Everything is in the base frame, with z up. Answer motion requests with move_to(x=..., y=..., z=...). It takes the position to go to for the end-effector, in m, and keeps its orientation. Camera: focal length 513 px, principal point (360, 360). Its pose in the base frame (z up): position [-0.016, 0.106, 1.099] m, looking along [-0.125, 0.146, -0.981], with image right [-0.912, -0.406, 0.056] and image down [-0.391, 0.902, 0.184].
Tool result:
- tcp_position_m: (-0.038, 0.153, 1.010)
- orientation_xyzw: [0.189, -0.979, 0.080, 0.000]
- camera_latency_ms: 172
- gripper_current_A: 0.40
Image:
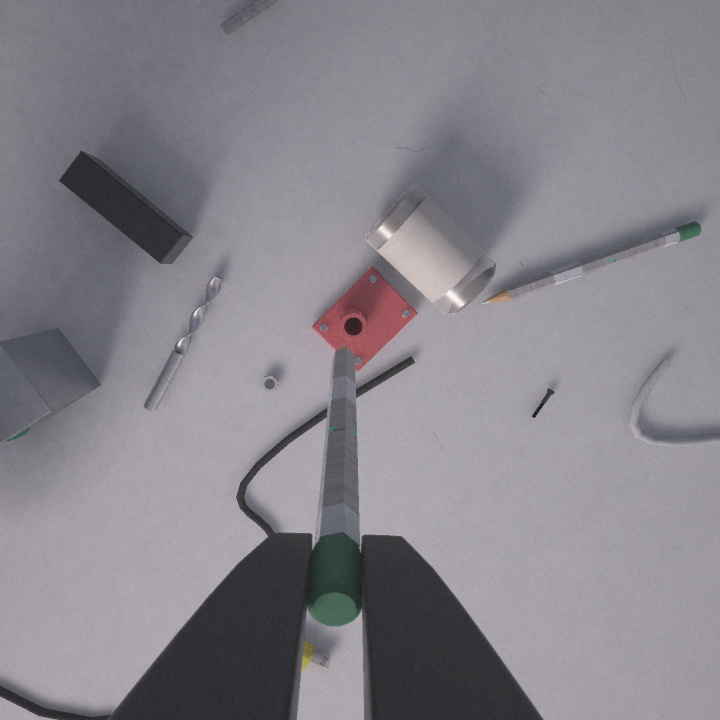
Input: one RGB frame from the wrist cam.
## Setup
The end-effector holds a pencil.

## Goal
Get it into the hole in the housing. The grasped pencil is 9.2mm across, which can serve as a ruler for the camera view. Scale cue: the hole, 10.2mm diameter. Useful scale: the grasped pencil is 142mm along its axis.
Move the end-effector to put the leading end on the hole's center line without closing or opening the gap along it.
move_to(x=-0.044, y=0.150, z=1.010)
